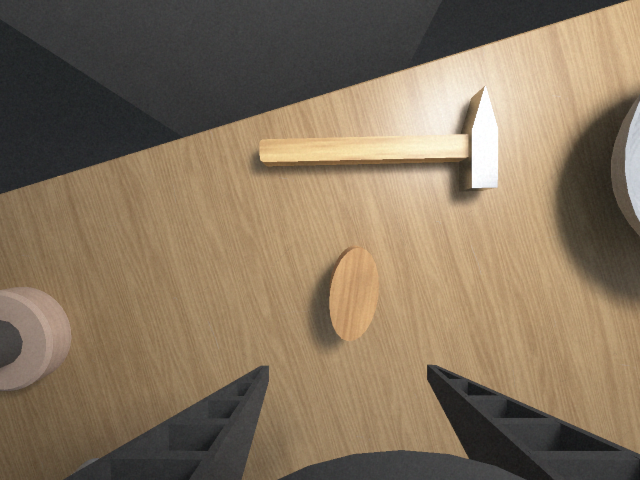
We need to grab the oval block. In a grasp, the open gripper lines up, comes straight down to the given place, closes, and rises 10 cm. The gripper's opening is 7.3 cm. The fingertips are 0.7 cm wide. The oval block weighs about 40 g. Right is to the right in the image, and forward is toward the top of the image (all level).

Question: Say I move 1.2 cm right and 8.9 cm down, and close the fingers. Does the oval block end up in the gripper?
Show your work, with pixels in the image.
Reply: Open fingertips: (307, 313) and (399, 312)
Their height above the table: 3.4 cm
Way in: clear.
Between the pads: nothing. They close 0.6 cm short of it.
Answer: No.

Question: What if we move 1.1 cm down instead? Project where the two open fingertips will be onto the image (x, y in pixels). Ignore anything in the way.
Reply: (273, 361) and (418, 360)

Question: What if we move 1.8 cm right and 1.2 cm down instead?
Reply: (308, 360) and (453, 359)

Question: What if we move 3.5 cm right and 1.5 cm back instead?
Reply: (343, 405) and (502, 405)

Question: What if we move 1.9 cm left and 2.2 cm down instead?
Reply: (243, 350) and (376, 350)
